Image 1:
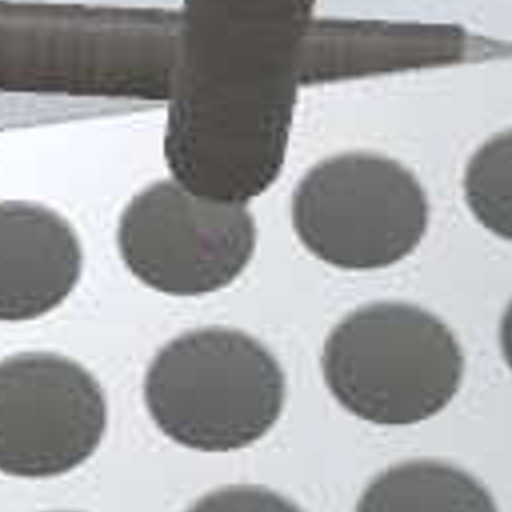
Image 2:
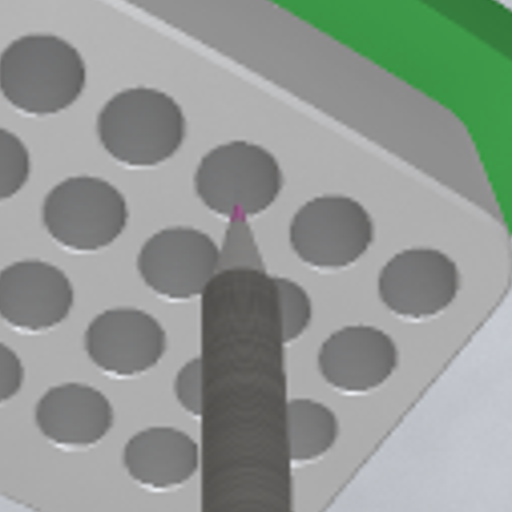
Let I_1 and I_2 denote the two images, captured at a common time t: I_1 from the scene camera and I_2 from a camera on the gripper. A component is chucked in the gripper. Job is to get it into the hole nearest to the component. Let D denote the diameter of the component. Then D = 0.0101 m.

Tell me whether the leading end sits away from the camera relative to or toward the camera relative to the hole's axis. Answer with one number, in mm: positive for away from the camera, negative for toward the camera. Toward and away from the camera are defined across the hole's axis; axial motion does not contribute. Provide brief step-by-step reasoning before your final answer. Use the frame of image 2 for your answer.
Image 2: leading end at (237, 207), hole at (238, 182)
Image 1: leading end at (207, 247), hole at (186, 234)
Let g be the gap along the axis, d the offset away from image 2's camera, and s the offset to the right in image 2
s ≈ -0.4 mm
In image 2 it looks 3.5 mm out along the axis: 0.44 g + 0.9 d = 3.5
In image 1 it looks -1.2 mm out along the axis: 0.52 g - 0.62 d + 0.58 s = -1.2
Solving: g = 1.8 mm, d = 3.0 mm
=> +3.0
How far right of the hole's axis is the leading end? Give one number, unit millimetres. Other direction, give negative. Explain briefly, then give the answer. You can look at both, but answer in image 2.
Leading end at (237, 207), hole at (238, 182)
Gap along the axis ≈ 1.7 mm
Pushed straight in, it lands at (237, 201)
Its miss has a component of 2.6 px left
Scale that way ≈ 7.23 px/mm
Offset = 2.6 / 7.23 = 0.4 mm
=> -0.4
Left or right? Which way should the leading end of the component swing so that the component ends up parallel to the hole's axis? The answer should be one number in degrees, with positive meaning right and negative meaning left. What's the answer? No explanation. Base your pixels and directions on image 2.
-1
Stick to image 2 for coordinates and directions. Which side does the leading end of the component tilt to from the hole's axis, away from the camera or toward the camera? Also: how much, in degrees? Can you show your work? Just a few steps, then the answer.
Leading end at (237, 207)
50 mm back along its center line: (246, 463)
If it were straight, that would be at (253, 410)
The difference has a component of 54.7 px away from the camera
At about 7.21 px/mm, that's 54.7 / 7.21 = 7.6 mm
Its rear end leans asin(7.6 / 50) = 9° that way, so its leading end points toward the camera
=> 9° toward
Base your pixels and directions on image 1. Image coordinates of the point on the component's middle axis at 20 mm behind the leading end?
(224, 149)
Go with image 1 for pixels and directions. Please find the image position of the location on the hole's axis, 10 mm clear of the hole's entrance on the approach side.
(183, 174)
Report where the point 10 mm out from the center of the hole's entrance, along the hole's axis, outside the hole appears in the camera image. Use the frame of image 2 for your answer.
(241, 214)
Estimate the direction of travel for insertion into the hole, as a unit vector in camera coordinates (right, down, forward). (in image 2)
[0.00, -0.68, 0.73]
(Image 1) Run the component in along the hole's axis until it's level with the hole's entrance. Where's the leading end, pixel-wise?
(208, 257)
